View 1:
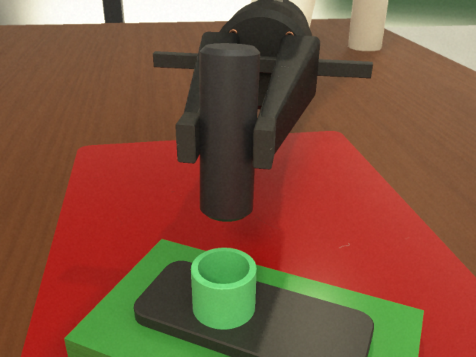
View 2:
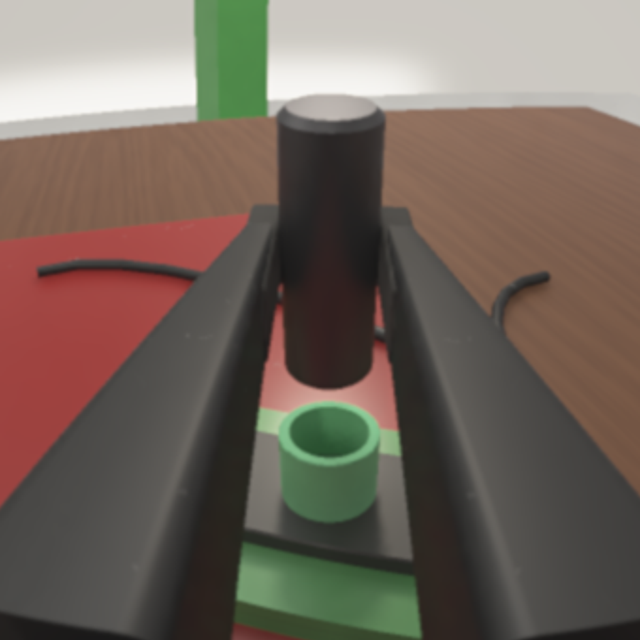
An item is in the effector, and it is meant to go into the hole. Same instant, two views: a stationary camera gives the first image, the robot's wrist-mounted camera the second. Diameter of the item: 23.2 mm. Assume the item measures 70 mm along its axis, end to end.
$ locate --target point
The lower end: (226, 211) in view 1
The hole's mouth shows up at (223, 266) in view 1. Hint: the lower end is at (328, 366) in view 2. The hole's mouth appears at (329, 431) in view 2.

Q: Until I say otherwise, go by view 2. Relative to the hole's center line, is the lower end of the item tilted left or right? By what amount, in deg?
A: 0 deg

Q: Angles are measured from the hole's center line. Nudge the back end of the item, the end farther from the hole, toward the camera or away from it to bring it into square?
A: Away from it

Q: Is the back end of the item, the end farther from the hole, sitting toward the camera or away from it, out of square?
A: Toward the camera

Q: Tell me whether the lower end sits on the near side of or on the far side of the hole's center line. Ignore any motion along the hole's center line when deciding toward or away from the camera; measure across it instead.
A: Near side

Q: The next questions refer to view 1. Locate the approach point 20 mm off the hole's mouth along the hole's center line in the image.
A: (223, 230)

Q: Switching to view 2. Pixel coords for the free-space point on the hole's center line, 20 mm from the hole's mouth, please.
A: (330, 375)

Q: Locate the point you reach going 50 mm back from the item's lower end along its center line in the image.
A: (330, 192)

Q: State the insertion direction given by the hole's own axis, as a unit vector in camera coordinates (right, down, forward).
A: [-0.03, 0.93, 0.38]

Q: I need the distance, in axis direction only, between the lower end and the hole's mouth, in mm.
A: 26.5 mm

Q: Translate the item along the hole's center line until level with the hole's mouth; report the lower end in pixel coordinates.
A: (328, 441)

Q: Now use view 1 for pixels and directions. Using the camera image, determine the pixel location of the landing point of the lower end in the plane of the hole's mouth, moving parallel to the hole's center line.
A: (226, 260)
